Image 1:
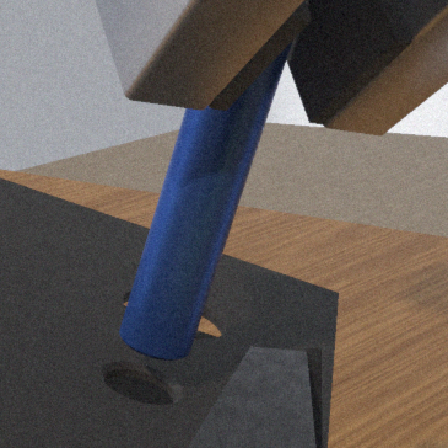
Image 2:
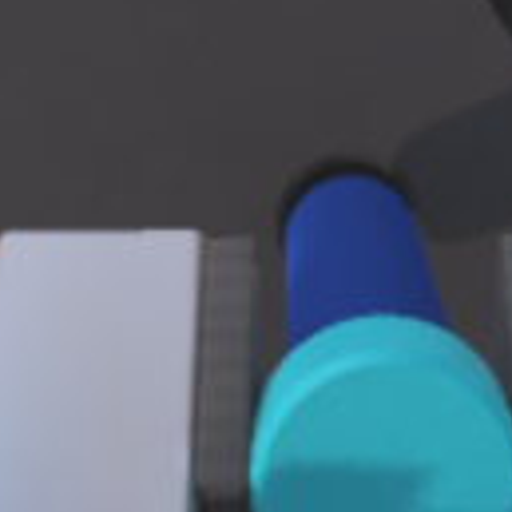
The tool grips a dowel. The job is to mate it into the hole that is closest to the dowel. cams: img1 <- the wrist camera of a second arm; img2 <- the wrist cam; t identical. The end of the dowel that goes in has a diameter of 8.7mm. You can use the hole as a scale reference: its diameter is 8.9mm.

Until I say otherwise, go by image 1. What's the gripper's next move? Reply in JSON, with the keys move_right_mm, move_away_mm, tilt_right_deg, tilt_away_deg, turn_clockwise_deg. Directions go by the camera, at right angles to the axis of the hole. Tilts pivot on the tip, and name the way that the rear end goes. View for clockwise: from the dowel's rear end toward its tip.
{"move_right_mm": 0.0, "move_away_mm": 0.0, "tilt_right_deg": 0, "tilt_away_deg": 0, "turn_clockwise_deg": 0}

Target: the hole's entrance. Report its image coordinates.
(141, 382)

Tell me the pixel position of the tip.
(153, 344)

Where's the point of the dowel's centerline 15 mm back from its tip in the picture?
(190, 227)

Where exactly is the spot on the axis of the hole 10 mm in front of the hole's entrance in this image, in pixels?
(165, 308)

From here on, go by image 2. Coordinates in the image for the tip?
(351, 239)

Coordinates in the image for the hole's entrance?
(349, 225)

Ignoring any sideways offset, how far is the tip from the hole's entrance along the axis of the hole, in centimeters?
0.52 cm

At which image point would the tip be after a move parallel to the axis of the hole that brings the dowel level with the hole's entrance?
(349, 225)

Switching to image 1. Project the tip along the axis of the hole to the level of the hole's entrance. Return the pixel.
(141, 382)
